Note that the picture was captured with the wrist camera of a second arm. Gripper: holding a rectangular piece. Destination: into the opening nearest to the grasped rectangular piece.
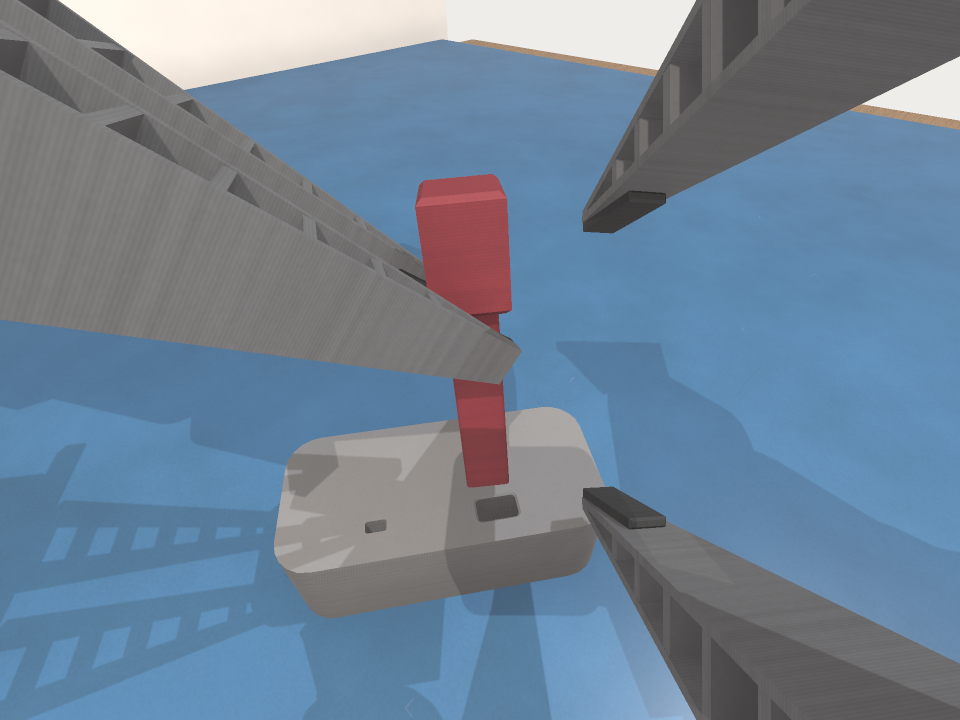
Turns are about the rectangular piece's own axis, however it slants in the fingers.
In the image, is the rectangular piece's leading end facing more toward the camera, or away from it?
Away
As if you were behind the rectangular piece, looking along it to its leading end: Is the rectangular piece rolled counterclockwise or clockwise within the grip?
Clockwise
